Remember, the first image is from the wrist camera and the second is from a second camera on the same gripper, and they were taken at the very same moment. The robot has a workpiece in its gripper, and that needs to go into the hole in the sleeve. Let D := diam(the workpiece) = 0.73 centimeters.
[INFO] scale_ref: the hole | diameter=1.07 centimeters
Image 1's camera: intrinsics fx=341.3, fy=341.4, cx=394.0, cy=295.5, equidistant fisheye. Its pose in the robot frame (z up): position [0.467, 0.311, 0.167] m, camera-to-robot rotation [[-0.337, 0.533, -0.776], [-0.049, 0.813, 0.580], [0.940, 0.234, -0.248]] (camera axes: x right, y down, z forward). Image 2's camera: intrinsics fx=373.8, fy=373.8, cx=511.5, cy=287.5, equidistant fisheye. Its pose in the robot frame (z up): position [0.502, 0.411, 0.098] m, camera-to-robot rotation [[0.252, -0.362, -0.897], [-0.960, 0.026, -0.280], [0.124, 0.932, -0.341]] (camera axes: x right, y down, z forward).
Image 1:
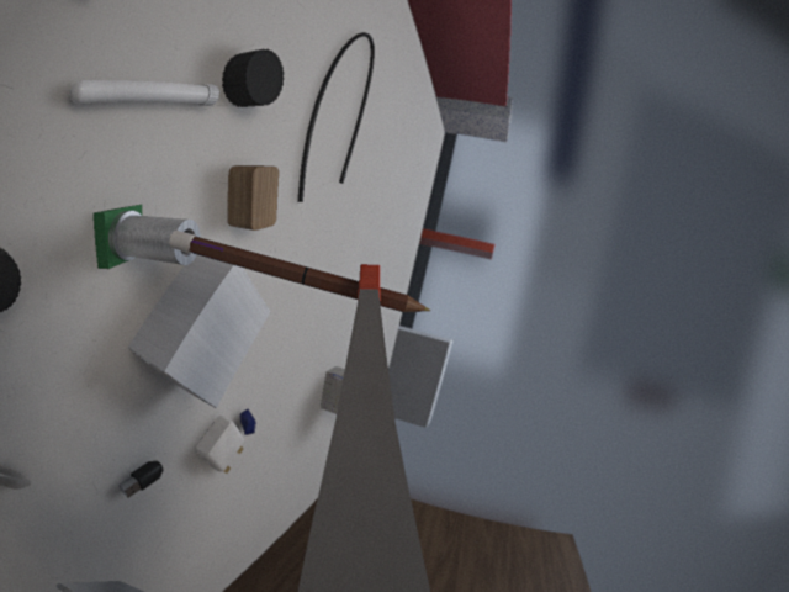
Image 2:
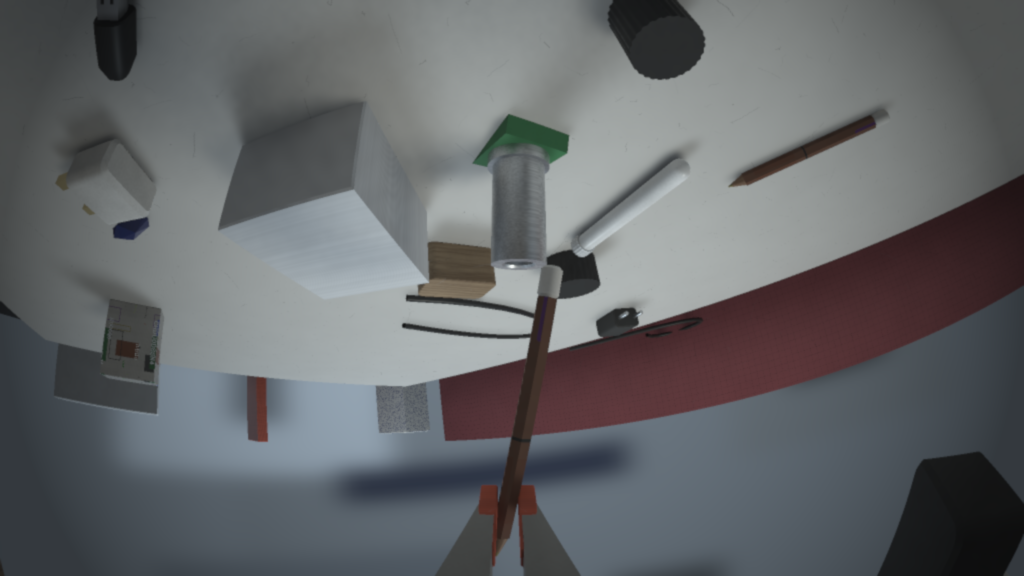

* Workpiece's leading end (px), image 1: (172, 238)
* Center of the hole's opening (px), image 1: (187, 242)
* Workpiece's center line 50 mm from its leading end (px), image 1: (284, 270)
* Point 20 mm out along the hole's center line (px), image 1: (224, 246)
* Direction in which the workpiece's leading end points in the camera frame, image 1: [-0.96, -0.27, -0.12]
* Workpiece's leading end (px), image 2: (552, 266)
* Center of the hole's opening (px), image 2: (518, 264)
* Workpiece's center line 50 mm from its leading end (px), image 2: (525, 414)
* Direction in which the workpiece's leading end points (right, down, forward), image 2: [0.18, -0.97, 0.14]
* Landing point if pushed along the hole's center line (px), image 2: (552, 259)
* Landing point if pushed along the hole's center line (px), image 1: (168, 238)
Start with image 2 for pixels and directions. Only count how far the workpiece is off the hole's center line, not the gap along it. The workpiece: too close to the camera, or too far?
Too close
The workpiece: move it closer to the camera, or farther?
Farther
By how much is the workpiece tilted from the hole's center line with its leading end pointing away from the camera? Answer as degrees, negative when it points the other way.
1
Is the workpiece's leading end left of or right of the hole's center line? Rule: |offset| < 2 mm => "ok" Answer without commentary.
Right
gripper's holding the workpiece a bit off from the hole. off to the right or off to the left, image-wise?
to the right
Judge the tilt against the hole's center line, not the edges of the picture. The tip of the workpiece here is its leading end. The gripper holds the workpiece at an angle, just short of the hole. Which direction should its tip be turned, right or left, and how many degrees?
Left, 10 degrees
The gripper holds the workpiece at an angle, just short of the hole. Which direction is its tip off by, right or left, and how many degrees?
Right, 10 degrees
